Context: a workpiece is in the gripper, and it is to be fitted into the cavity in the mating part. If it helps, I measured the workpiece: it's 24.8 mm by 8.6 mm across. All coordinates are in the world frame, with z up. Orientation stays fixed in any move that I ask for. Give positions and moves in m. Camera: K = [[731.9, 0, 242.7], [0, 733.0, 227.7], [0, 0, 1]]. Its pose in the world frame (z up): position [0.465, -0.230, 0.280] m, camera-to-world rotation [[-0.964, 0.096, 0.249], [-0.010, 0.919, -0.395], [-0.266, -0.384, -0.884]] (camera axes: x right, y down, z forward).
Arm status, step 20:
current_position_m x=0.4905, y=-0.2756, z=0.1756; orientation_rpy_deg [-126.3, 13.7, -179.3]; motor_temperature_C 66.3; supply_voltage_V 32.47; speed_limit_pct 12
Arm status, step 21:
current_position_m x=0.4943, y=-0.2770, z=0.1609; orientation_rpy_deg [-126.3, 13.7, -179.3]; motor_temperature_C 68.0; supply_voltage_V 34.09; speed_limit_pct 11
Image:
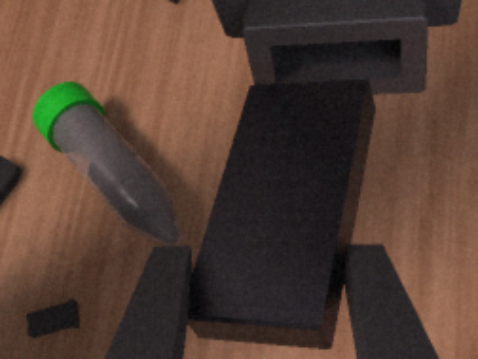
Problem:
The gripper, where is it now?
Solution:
x=0.4943, y=-0.2770, z=0.1609

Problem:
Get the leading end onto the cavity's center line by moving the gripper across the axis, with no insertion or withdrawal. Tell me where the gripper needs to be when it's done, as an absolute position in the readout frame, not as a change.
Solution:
x=0.4904, y=-0.2764, z=0.1589

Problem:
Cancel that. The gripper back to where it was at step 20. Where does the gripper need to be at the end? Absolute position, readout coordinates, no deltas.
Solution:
x=0.4905, y=-0.2756, z=0.1756
